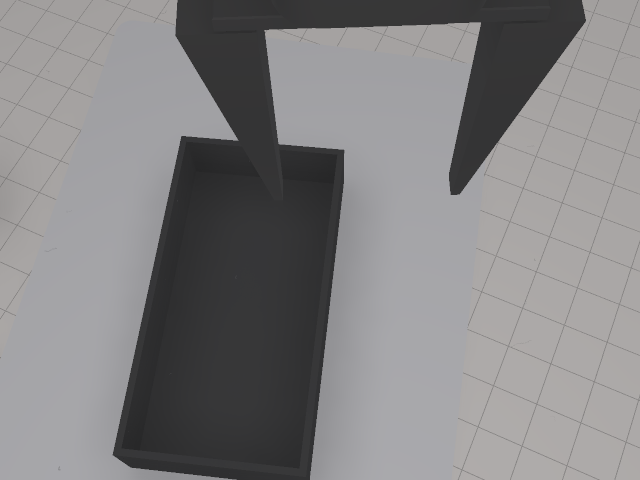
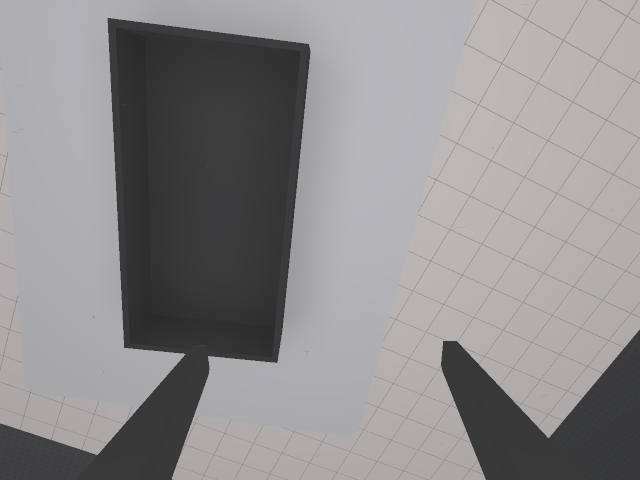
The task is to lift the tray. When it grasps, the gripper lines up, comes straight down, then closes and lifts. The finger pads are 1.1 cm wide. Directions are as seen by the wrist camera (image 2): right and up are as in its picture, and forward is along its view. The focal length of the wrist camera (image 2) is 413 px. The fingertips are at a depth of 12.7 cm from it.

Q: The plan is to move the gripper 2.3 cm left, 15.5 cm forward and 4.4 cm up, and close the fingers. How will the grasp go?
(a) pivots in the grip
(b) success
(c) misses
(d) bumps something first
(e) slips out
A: b

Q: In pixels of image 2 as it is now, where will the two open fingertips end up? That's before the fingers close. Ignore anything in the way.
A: (235, 228) and (341, 226)

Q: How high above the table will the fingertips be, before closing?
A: 1.4 cm
